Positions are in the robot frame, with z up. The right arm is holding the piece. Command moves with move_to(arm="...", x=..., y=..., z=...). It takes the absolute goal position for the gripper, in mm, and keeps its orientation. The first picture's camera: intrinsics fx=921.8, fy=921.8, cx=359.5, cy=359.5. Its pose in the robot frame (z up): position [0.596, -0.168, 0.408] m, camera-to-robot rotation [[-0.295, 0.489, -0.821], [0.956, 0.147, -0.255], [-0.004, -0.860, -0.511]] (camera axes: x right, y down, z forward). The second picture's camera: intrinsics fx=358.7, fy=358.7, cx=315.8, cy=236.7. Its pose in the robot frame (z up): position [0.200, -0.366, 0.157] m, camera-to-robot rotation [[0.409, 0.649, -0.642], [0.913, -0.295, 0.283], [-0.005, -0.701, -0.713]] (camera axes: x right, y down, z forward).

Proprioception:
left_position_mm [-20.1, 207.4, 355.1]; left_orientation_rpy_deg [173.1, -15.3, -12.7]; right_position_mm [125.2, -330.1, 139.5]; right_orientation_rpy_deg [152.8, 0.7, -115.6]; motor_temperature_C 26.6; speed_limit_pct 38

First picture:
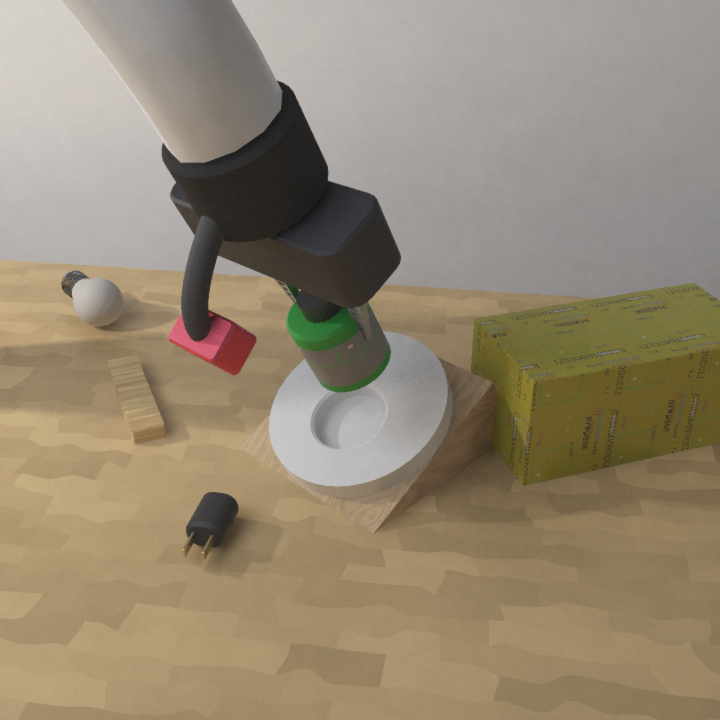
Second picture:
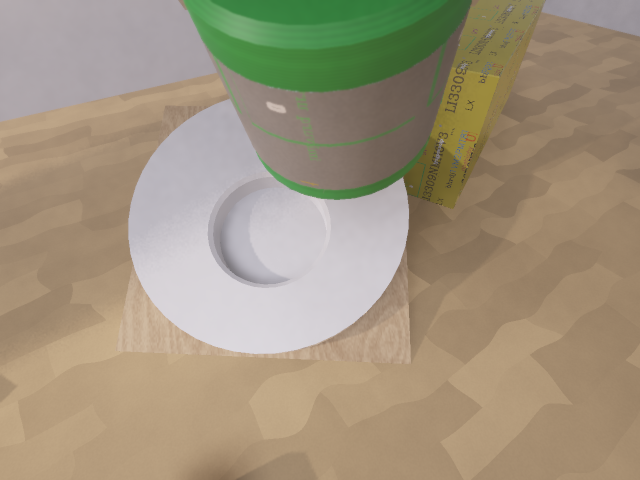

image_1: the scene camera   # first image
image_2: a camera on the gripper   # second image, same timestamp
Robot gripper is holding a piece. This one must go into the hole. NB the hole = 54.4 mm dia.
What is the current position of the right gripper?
[125.2, -330.1, 139.5]
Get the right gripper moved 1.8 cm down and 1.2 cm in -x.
move_to(arm="right", x=113.2, y=-330.1, z=121.5)
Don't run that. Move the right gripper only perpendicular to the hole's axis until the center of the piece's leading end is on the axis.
move_to(arm="right", x=117.2, y=-360.4, z=136.2)
